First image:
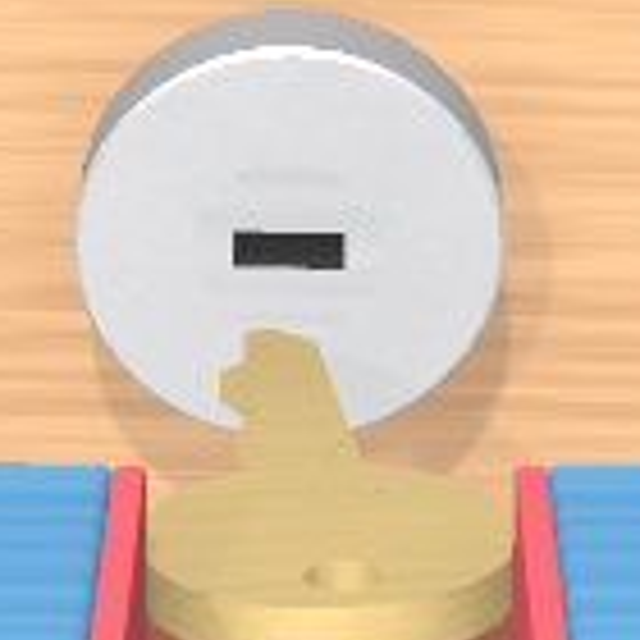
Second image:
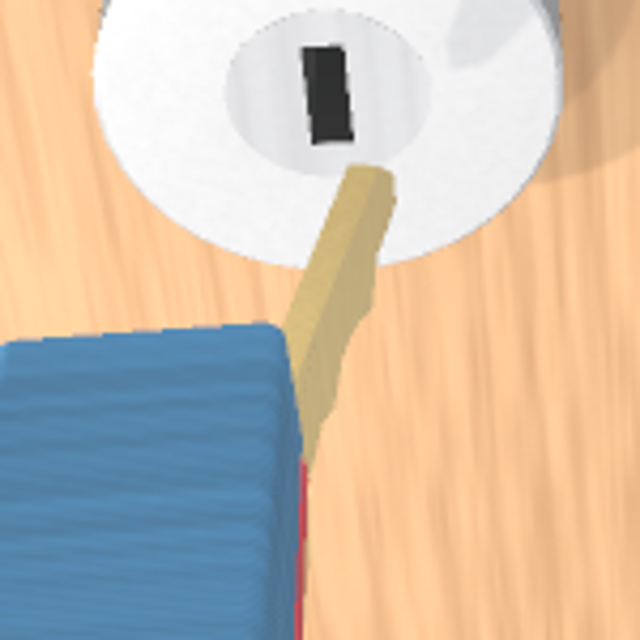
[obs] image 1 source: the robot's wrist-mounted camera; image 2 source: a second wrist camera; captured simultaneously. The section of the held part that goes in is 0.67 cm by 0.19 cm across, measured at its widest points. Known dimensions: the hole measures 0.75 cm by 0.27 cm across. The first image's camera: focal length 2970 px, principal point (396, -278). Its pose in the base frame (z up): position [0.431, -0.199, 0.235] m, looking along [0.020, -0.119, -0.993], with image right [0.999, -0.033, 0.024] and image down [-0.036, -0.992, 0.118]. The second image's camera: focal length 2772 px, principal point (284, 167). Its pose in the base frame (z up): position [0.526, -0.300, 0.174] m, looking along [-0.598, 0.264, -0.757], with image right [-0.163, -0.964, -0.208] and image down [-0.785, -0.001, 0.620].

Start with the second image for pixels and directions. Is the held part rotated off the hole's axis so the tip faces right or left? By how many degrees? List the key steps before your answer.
Tip at (379, 187)
20 mm back along its center line: (304, 381)
If it were straight, that would be at (377, 417)
The difference has a component of 73.7 px left
At about 18.5 px/mm, that's 73.7 / 18.5 = 4.0 mm
Its rear end leans asin(4.0 / 20) = 12° that way, so its tip points right
Answer: right, 12°
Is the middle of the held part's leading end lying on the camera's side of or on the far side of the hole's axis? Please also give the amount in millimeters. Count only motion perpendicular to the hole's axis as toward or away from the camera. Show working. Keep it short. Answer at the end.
The second image: tip at (379, 187), hole at (327, 95)
The first image: tip at (259, 344), hole at (289, 250)
Let g be the gap along the axis, d the offset away from the second image's camera, and s the offset to the right in the second image
s ≈ 3.3 mm
In the second image it looks 5.4 mm out along the axis: 0.6 g + 0.8 d - 0.01 s = 5.4
In the first image it looks -1.7 mm across the axis (right is positive): -1.0 d - 0.1 s = -1.7
Solving: g = 7.2 mm, d = 1.4 mm
Answer: far side, 1.4 mm
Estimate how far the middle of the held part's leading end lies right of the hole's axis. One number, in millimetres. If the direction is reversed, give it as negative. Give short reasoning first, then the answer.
Tip at (379, 187), hole at (327, 95)
Gap along the axis ≈ 7.2 mm
Pushed straight in, it lands at (380, 114)
Its miss has a component of 53.2 px right
Scale that way ≈ 16.2 px/mm
Offset = 53.2 / 16.2 = 3.3 mm
Answer: 3.3
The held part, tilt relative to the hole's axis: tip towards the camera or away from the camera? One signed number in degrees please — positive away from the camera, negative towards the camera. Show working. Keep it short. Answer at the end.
If it were straight, the held part would be seen about 39° from end-on
It's seen about 34° from end-on
Its rear end leans 39 - 34 = 5° towards the camera, so its tip points away from the camera
Answer: 5
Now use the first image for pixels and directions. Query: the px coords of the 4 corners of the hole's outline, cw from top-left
(233, 230), (346, 233), (344, 269), (232, 266)
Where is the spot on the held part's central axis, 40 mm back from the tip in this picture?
(338, 586)
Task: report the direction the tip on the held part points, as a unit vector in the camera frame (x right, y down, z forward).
[-0.15, -0.11, 0.98]
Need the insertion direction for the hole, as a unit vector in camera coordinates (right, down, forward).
[-0.02, -0.29, 0.96]
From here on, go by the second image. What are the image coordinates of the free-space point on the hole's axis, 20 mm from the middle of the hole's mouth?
(319, 309)
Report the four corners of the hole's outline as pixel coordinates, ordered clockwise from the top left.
(300, 47), (343, 44), (354, 141), (311, 144)
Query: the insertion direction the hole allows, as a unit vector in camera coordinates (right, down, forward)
[0.03, -0.62, 0.78]
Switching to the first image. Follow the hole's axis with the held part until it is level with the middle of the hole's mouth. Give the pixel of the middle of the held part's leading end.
(262, 291)
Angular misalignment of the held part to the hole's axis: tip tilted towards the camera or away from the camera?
away
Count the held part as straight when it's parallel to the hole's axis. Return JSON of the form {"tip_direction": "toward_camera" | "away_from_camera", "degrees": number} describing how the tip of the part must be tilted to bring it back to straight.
{"tip_direction": "toward_camera", "degrees": 11}
